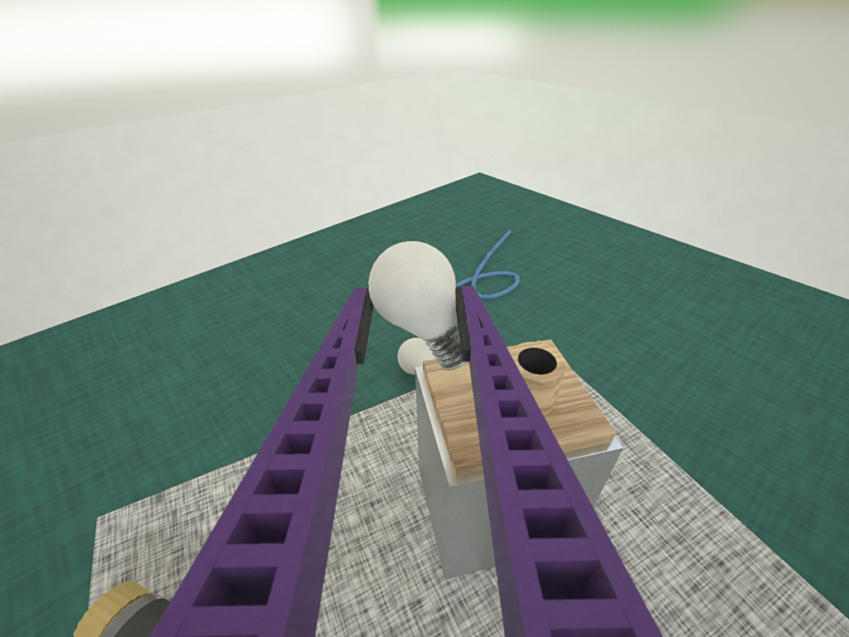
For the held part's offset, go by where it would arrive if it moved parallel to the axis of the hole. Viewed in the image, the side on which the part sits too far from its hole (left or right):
Left
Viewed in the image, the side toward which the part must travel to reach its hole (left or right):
Right
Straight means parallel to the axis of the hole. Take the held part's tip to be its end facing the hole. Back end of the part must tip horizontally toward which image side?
Right
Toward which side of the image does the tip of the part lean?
Right
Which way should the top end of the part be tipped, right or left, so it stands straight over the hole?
It should be tipped right.
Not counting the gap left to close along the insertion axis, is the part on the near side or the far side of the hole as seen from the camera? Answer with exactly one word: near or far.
near
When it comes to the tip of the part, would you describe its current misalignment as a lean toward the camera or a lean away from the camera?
Toward
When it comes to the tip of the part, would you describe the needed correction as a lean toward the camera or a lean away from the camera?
Away
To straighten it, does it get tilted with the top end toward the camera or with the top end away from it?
Top toward
